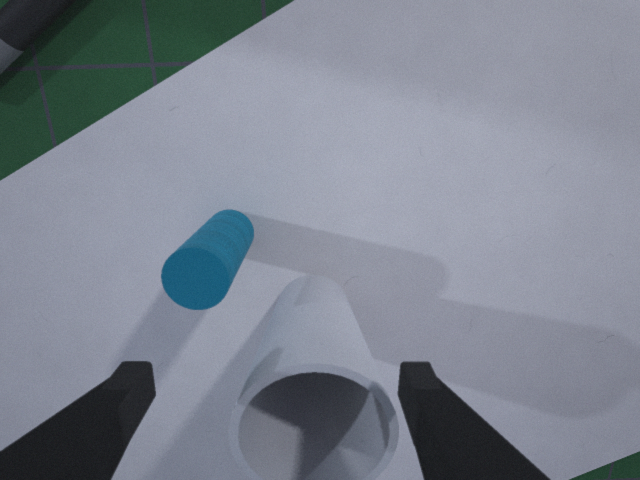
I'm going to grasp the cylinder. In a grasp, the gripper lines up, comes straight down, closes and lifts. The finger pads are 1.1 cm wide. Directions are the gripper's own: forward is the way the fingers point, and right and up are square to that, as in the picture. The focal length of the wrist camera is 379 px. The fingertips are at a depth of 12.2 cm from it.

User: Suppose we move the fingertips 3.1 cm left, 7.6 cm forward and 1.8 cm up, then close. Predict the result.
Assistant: It's held firmly, and lifts cleanly.
